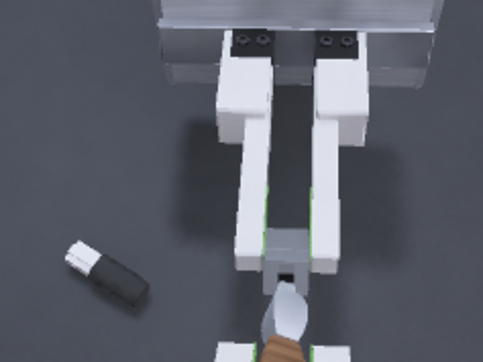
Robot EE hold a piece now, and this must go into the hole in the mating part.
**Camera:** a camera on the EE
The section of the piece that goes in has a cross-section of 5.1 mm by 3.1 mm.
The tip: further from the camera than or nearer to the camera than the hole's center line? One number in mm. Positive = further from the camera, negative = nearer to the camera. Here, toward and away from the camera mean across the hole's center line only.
-3
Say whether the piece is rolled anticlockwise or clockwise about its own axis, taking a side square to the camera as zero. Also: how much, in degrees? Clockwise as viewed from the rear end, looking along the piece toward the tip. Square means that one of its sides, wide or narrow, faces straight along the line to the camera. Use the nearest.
Can't tell exactly from this view: probably between 45 degrees clockwise and 9 degrees clockwise. A closer look or another angle would help.
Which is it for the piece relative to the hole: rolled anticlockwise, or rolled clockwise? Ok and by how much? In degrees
Can't tell exactly from this view: somewhere between 51 degrees clockwise and 15 degrees clockwise. A closer look or another angle would help.
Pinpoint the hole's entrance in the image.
(285, 278)
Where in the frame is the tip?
(286, 287)
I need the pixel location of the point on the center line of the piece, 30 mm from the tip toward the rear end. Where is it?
(283, 344)
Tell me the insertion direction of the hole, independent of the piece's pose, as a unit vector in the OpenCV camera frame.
[0.06, -0.54, 0.84]
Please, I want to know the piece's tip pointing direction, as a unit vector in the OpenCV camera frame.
[0.06, -0.54, 0.84]
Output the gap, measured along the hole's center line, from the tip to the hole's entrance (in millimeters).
11 mm
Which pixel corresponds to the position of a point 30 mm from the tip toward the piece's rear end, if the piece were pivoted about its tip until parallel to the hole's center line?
(284, 344)
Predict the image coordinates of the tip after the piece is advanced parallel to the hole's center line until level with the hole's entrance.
(286, 269)
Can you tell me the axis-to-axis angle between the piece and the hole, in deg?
0 degrees
